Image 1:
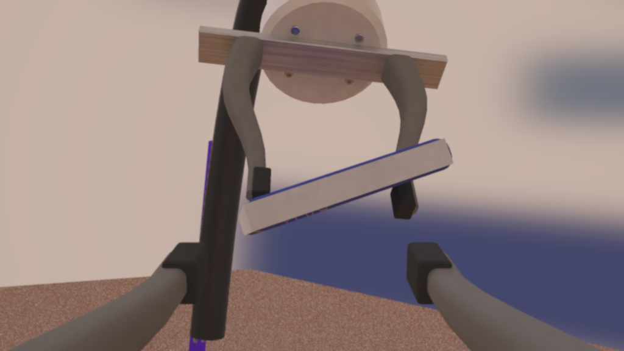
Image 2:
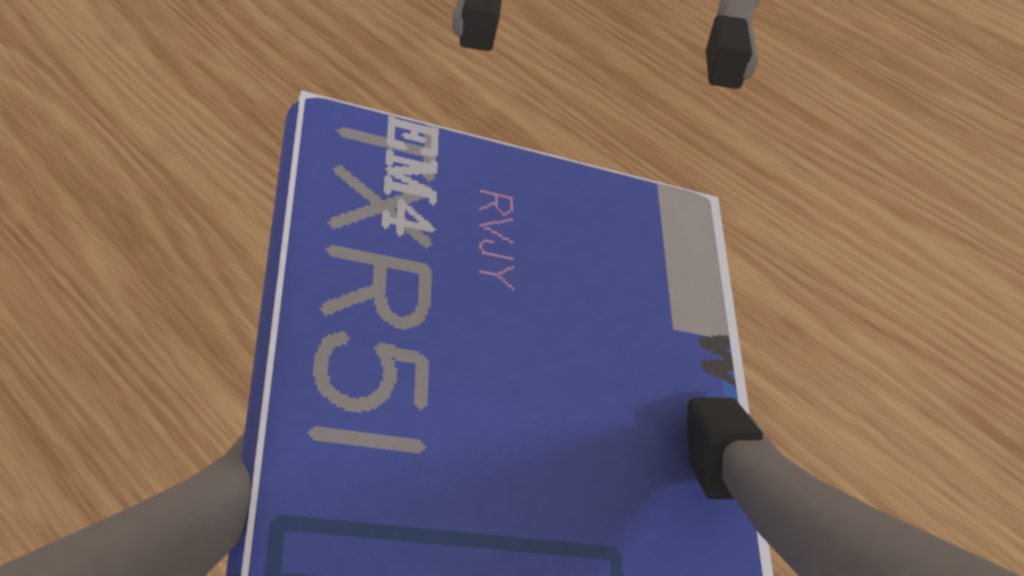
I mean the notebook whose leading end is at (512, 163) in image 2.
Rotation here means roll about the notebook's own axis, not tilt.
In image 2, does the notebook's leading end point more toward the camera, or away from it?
Away

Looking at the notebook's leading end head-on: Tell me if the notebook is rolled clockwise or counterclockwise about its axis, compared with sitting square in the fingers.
Counterclockwise

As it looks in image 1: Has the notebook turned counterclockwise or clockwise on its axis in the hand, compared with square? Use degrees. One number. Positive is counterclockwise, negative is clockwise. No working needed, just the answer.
23

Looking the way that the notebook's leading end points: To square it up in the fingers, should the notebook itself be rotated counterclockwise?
Yes

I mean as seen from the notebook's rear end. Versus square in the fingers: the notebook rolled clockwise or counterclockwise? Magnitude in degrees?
23° clockwise
